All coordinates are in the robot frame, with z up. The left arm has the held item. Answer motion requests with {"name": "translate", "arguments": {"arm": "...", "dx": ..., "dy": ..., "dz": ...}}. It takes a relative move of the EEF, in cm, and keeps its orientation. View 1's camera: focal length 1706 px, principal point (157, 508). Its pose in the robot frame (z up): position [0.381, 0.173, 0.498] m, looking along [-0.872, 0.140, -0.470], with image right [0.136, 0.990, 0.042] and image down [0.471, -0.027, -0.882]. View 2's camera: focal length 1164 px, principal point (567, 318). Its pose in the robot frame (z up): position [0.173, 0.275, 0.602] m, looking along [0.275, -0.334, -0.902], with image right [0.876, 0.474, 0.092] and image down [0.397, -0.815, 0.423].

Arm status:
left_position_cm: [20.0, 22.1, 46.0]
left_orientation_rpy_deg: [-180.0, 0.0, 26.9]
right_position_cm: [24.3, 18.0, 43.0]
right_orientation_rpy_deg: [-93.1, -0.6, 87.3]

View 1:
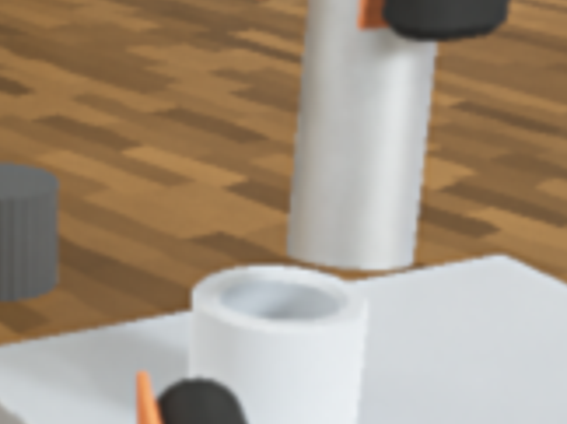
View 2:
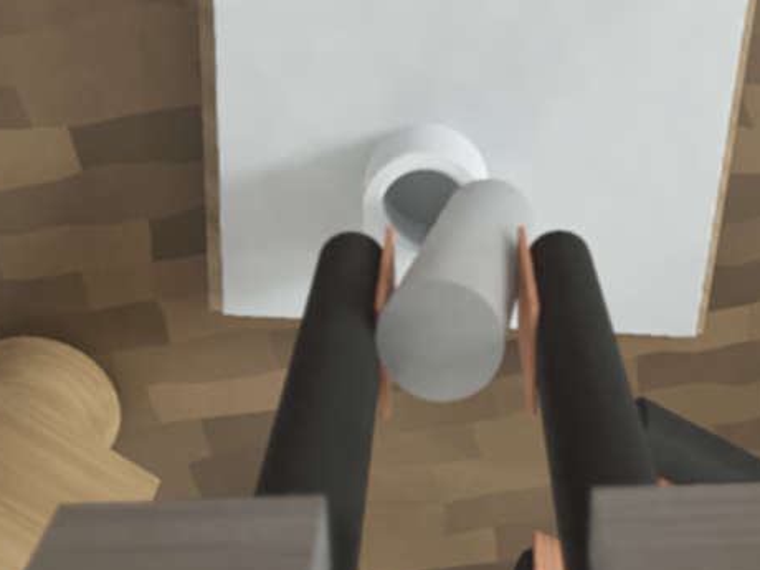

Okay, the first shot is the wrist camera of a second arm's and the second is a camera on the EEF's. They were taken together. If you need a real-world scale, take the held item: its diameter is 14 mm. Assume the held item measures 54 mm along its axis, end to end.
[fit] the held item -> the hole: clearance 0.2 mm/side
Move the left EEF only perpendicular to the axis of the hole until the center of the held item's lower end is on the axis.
{"name": "translate", "arguments": {"arm": "left", "dx": -0.8, "dy": -0.6, "dz": 0.0}}
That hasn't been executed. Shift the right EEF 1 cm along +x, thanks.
{"name": "translate", "arguments": {"arm": "right", "dx": 1.0, "dy": 0.0, "dz": 0.0}}
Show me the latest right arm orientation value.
[-93.1, -0.6, 87.3]
